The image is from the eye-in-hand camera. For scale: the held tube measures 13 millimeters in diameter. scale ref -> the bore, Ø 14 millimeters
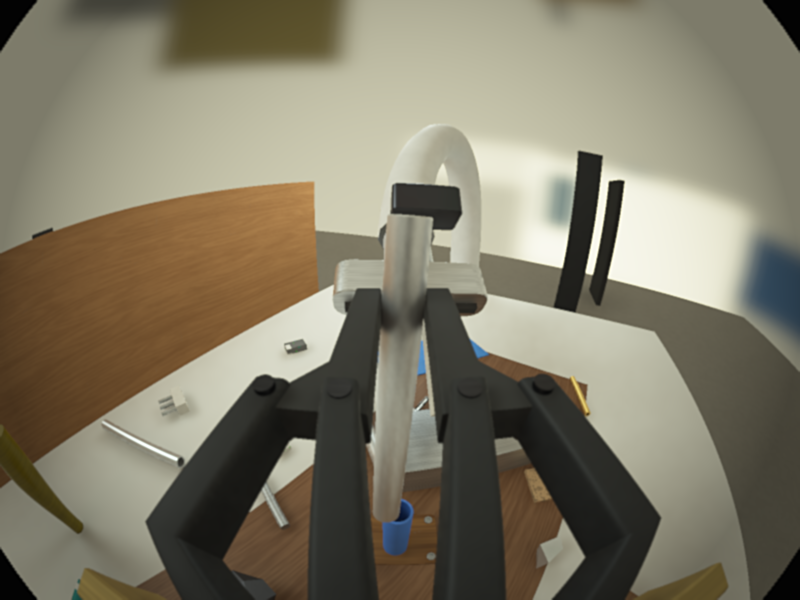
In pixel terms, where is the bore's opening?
x=397, y=511

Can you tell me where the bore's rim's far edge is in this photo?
x=398, y=500

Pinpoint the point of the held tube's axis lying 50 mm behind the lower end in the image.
x=391, y=444

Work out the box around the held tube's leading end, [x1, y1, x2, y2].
[372, 502, 399, 522]

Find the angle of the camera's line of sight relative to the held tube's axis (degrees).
33°

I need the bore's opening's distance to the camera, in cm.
17.1 cm

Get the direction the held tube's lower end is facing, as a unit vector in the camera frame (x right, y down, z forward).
[-0.07, 0.96, 0.27]

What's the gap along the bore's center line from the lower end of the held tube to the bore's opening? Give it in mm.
12.8 mm

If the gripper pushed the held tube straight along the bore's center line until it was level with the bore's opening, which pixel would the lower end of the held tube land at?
x=386, y=521

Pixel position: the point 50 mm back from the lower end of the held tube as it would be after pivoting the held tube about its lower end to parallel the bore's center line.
x=386, y=457

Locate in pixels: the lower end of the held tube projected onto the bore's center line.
x=398, y=501

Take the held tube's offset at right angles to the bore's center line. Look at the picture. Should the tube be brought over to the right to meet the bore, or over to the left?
right

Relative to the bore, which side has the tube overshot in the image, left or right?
Left

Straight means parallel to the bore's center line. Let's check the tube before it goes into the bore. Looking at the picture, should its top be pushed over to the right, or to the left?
Left

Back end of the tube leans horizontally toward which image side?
Right

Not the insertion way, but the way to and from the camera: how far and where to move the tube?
6.9 mm farther from the camera

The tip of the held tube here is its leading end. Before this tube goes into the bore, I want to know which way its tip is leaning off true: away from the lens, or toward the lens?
Toward the lens

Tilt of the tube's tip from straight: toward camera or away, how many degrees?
Toward, 8°
